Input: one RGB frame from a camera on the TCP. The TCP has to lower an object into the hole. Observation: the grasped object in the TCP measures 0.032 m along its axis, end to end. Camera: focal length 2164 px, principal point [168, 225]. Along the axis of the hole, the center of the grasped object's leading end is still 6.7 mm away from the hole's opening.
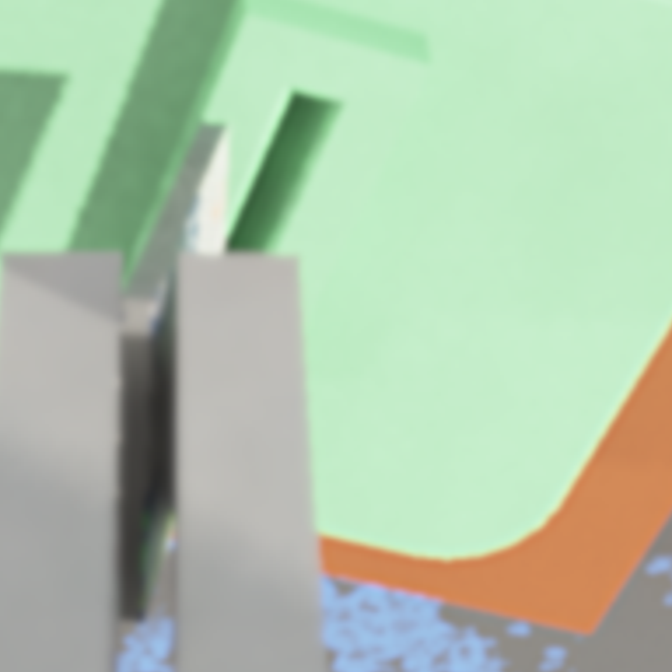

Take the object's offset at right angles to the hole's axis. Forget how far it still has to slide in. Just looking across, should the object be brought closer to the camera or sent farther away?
farther away
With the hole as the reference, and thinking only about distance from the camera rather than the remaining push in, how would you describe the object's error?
Closer to the camera than the target
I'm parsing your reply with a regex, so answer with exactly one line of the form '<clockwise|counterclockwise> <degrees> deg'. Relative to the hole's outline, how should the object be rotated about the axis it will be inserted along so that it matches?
clockwise 18 deg
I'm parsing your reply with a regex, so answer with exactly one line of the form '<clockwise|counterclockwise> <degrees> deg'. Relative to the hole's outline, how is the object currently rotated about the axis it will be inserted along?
counterclockwise 18 deg
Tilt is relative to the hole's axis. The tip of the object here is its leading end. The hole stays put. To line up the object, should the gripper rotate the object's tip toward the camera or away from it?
Rotate the tip 15° toward the camera.
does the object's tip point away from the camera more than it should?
yes
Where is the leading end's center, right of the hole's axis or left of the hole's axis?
left
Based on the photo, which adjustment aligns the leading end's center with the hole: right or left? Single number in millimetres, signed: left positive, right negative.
-4.0
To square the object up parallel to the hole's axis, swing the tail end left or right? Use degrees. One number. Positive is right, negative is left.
+10
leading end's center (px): [209, 265]
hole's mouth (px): [257, 223]
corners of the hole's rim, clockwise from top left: [291, 92], [335, 105], [226, 343], [185, 332]
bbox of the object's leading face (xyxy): [190, 120, 229, 402]
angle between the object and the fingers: 19°
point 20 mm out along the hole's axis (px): [269, 389]
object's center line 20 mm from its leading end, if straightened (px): [216, 442]
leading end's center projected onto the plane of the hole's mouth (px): [207, 212]
